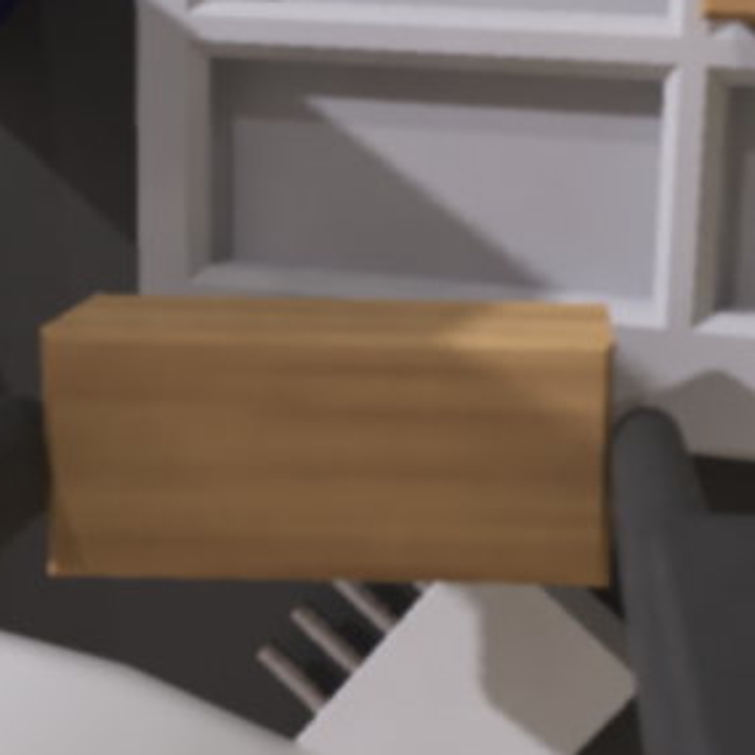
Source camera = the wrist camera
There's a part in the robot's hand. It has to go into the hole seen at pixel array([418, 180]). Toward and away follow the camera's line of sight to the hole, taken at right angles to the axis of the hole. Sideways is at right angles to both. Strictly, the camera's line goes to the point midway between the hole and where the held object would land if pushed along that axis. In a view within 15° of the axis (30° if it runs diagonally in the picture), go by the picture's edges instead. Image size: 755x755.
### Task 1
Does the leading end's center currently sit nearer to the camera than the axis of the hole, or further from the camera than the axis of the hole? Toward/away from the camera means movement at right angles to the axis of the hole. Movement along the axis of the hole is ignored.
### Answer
Further
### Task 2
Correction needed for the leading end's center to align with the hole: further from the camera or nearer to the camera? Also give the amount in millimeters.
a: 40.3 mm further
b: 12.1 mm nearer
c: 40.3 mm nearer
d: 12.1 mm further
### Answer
b
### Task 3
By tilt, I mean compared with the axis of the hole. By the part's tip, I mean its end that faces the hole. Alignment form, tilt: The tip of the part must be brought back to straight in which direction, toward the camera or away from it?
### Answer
The tip must be brought back 16° toward the camera.
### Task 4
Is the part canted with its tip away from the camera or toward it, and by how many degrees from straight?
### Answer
Tip away from the camera, 16°
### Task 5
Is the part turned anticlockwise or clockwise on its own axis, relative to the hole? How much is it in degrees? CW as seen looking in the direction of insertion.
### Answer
Anticlockwise, 1 degree
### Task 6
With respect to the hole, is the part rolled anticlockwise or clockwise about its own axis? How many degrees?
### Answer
Anticlockwise, 1 degree
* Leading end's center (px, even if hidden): (352, 408)
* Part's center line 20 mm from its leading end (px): (331, 452)
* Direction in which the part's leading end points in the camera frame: [0.01, -0.19, 0.98]
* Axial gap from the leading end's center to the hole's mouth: 15.8 mm
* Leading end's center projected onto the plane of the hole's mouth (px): (403, 379)
